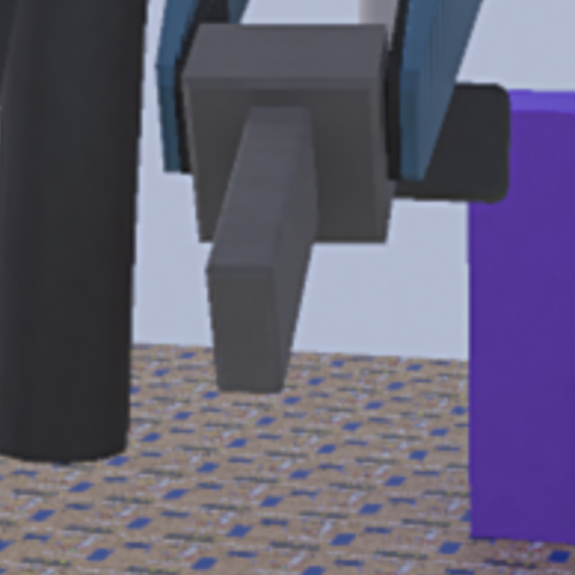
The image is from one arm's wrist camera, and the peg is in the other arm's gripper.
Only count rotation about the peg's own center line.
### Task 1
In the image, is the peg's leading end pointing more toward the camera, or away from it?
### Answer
Toward
